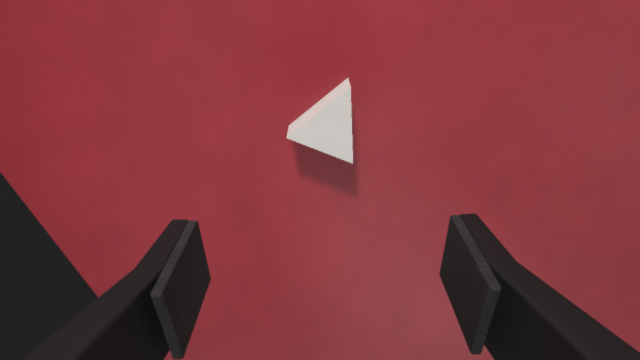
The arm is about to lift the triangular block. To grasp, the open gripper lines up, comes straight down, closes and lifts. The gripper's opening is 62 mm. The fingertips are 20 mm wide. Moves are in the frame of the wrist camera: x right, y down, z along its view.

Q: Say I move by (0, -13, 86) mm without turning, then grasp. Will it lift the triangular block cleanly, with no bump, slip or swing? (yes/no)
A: no

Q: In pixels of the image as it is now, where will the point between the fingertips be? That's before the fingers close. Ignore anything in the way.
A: (322, 189)

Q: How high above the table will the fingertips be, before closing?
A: 8 mm

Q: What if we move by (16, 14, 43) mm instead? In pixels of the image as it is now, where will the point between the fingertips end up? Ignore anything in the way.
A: (365, 264)

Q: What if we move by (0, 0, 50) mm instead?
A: (322, 224)

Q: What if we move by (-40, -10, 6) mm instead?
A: (177, 209)
